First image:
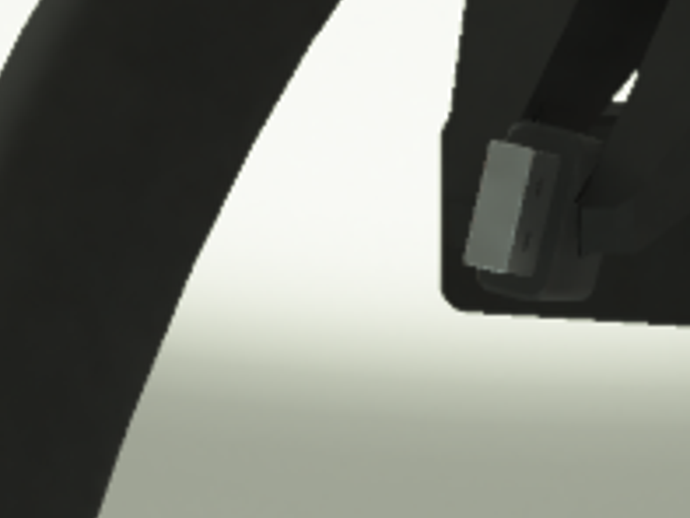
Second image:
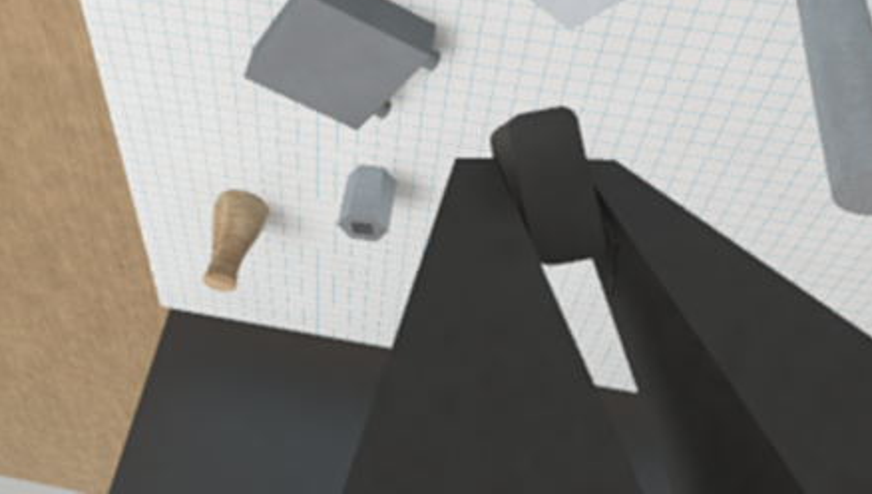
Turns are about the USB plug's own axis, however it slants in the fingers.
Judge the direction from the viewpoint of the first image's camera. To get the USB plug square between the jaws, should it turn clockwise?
no
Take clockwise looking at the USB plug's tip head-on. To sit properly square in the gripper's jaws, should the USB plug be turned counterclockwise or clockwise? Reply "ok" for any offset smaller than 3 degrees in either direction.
counterclockwise
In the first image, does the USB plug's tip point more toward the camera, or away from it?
toward
